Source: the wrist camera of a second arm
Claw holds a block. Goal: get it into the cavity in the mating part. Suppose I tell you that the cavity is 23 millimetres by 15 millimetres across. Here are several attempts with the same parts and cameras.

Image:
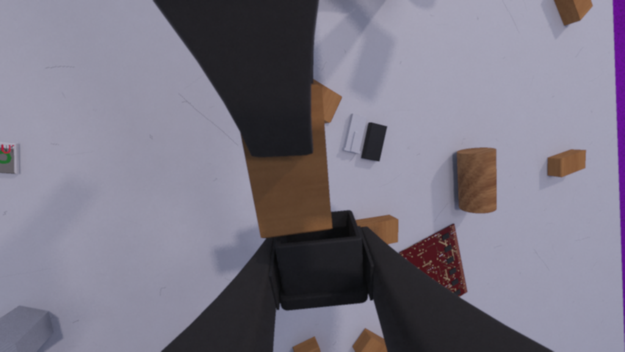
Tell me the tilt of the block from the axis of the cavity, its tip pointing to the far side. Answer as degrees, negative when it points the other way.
0.0

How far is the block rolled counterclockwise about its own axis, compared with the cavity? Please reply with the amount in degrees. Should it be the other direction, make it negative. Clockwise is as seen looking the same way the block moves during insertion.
4.0

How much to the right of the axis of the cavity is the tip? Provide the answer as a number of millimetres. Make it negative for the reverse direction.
-6.6

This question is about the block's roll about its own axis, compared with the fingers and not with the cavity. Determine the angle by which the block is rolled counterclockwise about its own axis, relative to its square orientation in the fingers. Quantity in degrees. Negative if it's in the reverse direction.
8.8
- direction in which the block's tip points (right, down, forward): [0.09, 0.93, 0.36]

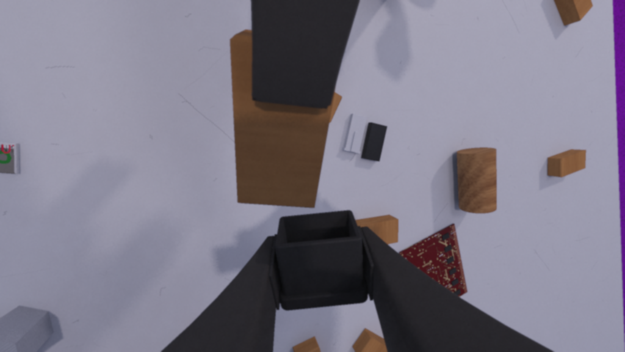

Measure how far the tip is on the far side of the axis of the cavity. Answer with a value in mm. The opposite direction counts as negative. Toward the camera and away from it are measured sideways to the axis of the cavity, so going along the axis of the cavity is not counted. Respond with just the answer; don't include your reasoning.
-0.2

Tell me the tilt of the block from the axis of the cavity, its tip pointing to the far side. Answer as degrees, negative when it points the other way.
13.9

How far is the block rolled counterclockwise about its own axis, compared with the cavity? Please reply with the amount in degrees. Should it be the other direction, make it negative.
0.8

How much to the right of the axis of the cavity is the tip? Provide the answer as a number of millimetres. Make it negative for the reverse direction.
-10.8

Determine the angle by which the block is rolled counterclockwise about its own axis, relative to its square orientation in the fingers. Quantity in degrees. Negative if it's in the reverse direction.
-6.3
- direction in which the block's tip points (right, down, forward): [-0.13, 0.82, 0.55]

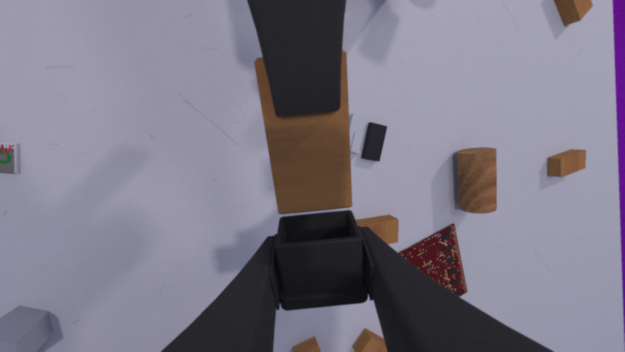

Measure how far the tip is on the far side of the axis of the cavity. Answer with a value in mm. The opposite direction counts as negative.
0.0

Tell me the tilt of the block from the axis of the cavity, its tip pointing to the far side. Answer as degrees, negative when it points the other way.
0.0

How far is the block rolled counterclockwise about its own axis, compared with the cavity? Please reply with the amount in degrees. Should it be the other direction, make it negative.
0.0

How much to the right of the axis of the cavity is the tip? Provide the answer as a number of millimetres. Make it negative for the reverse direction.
0.0

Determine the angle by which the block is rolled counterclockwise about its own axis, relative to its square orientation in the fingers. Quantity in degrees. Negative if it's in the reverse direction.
0.0
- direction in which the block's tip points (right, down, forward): [0.09, 0.93, 0.36]

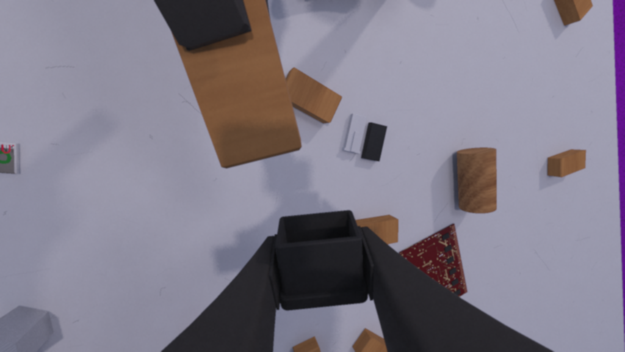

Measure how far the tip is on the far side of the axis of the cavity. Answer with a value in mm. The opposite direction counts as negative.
-0.3

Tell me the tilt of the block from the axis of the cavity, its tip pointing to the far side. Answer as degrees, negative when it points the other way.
-3.9

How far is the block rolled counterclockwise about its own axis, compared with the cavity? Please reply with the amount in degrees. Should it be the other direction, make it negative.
2.1

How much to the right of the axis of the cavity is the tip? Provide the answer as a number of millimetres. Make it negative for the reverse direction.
-12.6

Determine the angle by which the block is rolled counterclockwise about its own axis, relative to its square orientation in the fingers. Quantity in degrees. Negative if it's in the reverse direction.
10.4
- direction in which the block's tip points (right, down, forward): [0.23, 0.92, 0.31]

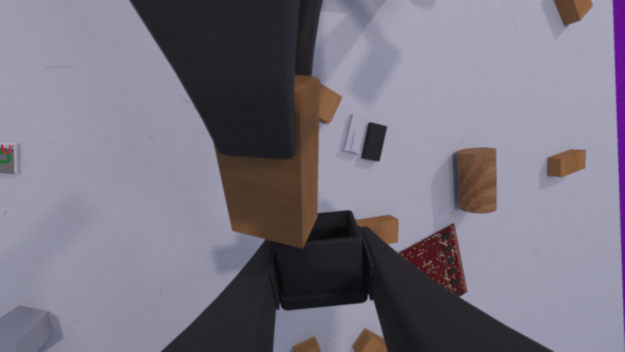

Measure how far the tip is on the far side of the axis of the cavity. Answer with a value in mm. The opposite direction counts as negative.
-4.4

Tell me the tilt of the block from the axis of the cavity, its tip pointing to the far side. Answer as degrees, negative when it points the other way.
10.4

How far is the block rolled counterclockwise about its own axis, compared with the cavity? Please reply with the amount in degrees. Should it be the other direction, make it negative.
-20.2

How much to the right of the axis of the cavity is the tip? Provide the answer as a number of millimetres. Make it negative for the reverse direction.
-12.5

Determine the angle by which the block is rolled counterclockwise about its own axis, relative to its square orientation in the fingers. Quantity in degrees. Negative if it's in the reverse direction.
-10.6
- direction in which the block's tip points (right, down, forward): [-0.01, 0.86, 0.52]

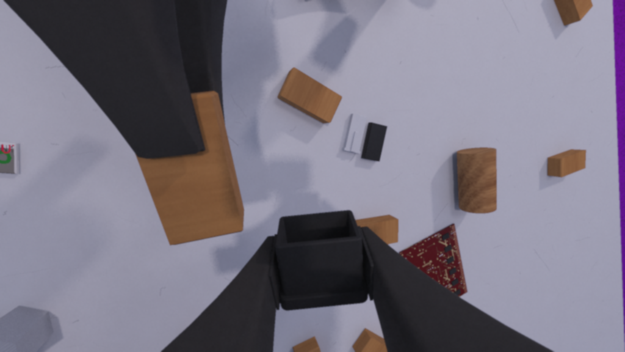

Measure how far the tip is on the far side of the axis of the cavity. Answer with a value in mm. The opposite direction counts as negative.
9.9

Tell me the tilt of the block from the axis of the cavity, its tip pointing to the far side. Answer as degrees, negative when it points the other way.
1.1

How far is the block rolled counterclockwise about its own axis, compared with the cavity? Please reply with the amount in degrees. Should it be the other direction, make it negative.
10.3

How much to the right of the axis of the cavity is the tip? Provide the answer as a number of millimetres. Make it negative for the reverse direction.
-33.3

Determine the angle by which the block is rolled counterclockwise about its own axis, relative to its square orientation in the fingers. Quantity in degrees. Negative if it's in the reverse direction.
10.3
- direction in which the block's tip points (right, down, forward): [0.09, 0.92, 0.38]

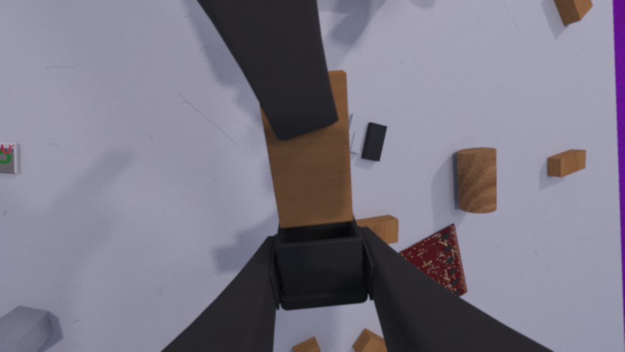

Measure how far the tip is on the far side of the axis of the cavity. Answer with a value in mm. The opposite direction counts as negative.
-0.4

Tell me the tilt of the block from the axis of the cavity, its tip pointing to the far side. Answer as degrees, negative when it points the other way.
0.2

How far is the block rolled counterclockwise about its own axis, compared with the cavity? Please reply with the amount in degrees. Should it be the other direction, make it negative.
0.0

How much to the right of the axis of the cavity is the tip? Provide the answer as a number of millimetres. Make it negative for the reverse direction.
0.0

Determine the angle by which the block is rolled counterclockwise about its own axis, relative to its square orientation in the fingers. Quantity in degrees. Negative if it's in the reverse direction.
0.1
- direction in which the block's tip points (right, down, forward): [0.10, 0.93, 0.37]
